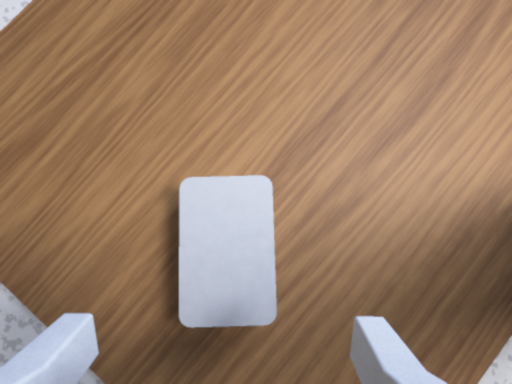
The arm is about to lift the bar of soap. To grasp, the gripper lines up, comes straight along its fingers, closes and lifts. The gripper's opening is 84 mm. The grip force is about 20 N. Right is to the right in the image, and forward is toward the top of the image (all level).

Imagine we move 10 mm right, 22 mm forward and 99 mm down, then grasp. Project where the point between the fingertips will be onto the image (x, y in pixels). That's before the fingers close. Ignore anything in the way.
(254, 243)

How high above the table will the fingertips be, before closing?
7 mm

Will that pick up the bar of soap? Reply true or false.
false

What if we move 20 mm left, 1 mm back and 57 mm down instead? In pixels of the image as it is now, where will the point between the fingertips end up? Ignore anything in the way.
(199, 293)

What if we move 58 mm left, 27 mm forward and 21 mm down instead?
(91, 246)

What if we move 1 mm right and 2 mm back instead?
(226, 342)

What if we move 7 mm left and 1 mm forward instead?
(202, 333)

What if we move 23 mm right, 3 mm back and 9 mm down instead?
(291, 334)

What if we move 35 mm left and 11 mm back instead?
(115, 372)

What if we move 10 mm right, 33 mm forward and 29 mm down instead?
(255, 231)
